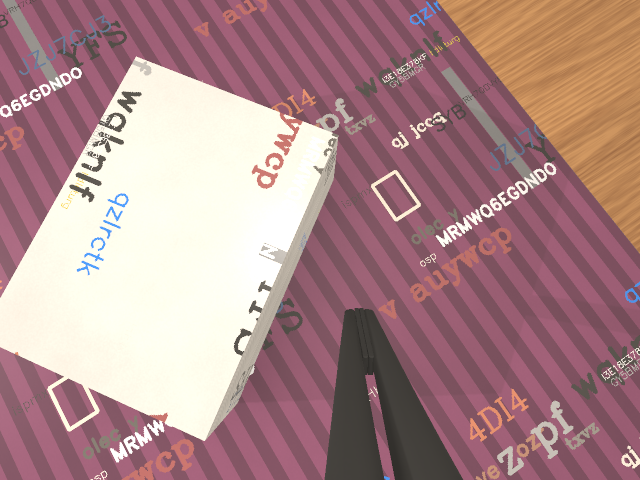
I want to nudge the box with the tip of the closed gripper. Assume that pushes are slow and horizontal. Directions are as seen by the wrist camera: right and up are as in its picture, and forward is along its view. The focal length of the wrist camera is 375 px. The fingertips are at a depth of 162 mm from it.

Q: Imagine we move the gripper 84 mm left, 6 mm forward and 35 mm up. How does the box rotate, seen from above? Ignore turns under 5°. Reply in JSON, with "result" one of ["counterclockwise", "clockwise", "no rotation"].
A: {"result": "no rotation"}

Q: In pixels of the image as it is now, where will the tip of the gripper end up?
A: (170, 234)

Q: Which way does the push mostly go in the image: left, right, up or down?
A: left
